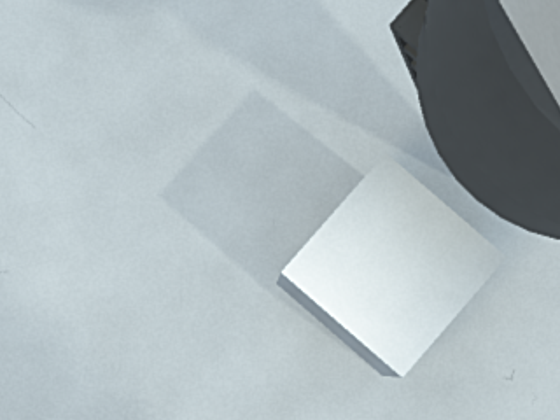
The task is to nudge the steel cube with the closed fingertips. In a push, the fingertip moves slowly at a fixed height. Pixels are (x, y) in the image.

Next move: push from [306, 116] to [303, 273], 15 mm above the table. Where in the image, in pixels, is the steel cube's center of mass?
[383, 271]

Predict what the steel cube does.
It slides, and turns counterclockwise by about 20° (seen from above).
